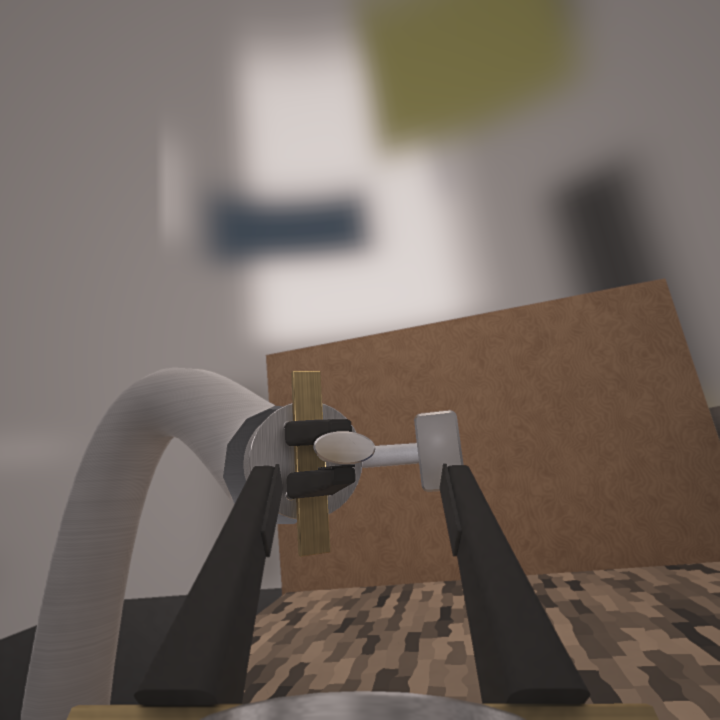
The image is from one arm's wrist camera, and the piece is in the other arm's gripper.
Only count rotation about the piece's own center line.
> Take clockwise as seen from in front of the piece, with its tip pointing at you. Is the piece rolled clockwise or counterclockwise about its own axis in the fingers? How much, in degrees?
7° clockwise
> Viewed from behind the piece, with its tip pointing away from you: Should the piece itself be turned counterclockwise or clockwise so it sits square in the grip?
clockwise
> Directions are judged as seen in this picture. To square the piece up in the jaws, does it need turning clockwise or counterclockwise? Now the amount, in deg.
7° counterclockwise
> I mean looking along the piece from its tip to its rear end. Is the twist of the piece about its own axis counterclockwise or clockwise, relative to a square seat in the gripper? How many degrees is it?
7° clockwise
